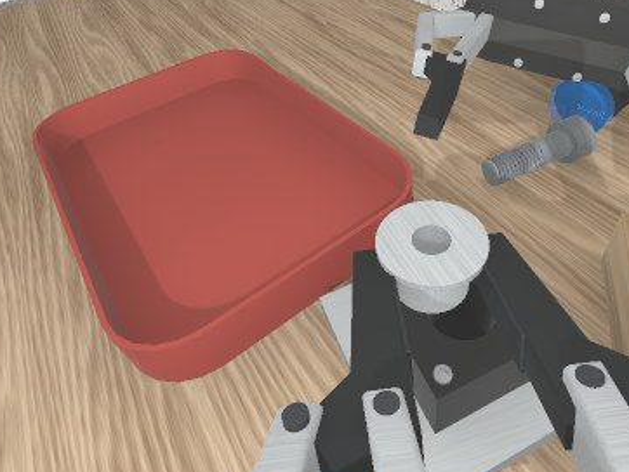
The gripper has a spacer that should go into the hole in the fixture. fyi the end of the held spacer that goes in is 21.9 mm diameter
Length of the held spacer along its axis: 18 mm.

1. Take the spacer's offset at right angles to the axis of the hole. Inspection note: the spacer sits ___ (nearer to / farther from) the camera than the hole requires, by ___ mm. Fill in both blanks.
Nearer to, 10 mm
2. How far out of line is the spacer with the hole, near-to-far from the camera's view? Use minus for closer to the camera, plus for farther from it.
-10 mm
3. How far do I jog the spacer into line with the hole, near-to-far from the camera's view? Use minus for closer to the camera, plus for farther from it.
+10 mm
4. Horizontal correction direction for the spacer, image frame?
right
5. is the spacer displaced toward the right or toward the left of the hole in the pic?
toward the left
